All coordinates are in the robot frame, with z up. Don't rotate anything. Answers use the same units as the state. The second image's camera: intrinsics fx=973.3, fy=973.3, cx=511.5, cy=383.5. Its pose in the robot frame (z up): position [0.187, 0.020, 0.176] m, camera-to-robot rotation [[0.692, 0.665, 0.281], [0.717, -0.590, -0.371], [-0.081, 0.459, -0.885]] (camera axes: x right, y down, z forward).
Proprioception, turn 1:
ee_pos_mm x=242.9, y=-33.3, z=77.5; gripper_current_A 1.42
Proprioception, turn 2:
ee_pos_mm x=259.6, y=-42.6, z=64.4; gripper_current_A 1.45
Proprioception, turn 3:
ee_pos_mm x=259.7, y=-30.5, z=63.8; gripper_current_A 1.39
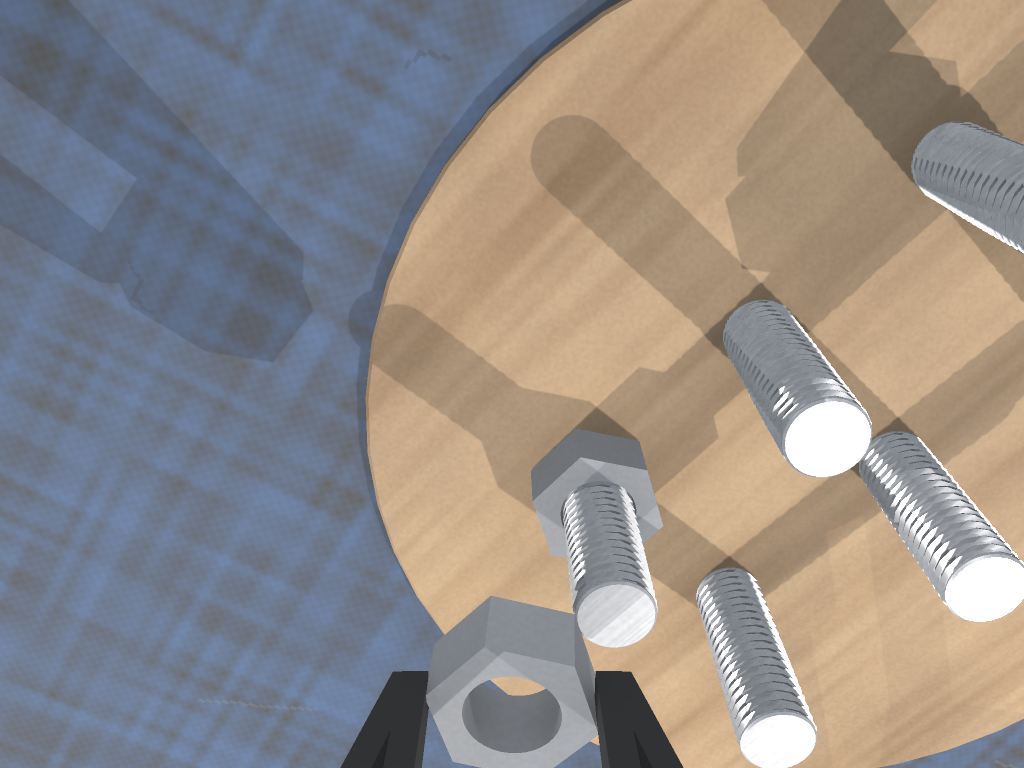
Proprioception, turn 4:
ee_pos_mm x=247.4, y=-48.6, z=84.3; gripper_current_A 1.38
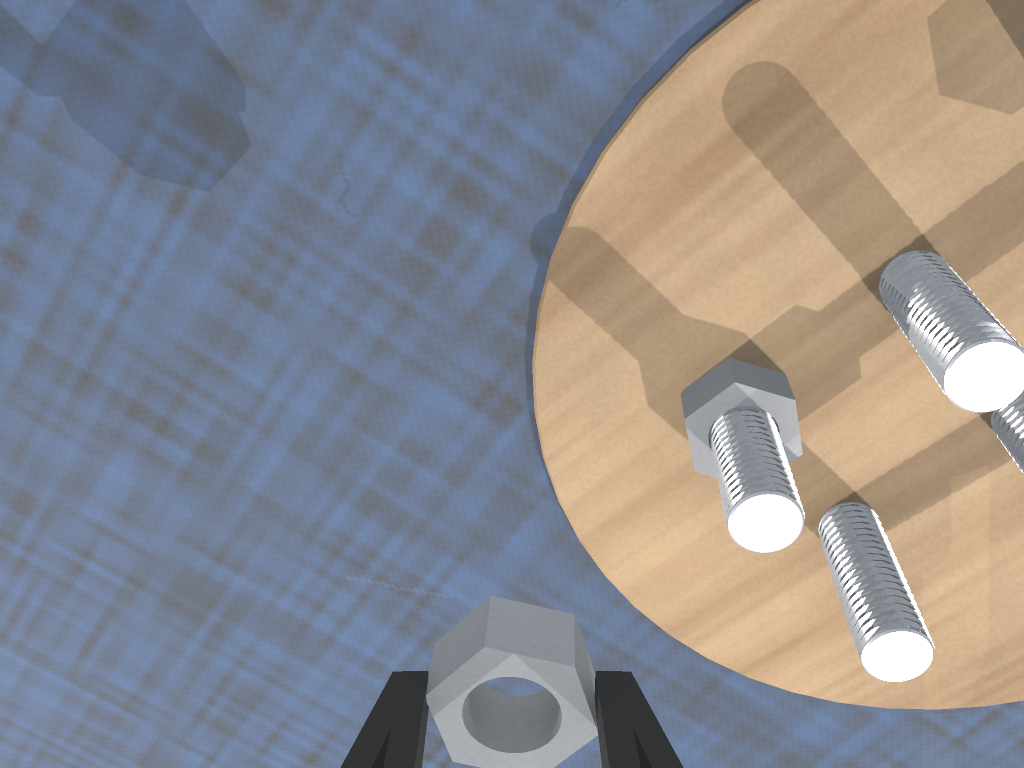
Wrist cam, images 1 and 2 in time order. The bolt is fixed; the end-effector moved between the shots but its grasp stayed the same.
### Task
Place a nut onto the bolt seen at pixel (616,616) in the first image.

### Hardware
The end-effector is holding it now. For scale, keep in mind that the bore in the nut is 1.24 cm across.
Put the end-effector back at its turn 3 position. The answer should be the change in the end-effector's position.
x=12.3, y=18.1, z=-20.5
